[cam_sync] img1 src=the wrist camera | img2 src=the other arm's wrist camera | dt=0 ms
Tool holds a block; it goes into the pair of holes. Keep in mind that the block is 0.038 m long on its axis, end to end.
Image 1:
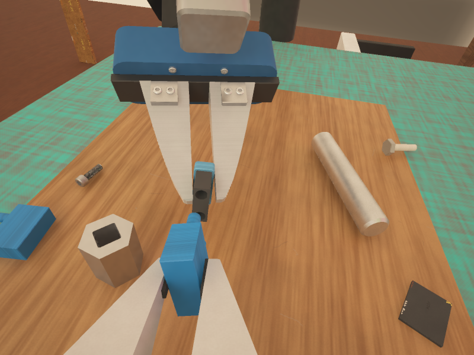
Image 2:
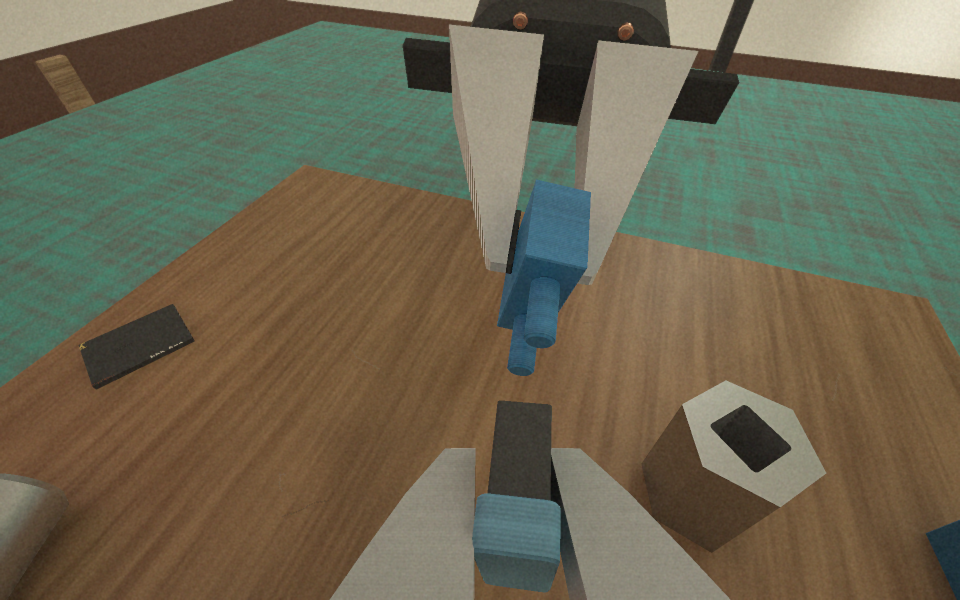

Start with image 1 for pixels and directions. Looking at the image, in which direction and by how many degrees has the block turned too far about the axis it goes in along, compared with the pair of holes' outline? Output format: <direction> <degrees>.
counterclockwise 13.8

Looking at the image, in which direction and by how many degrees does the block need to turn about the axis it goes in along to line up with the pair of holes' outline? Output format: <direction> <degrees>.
clockwise 13.8

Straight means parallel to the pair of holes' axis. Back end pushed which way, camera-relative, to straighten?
Away from the camera.

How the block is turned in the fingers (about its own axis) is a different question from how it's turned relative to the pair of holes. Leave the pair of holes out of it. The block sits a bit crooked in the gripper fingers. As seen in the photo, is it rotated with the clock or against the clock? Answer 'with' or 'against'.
against

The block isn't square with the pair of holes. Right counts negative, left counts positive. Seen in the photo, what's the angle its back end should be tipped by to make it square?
-3.4°
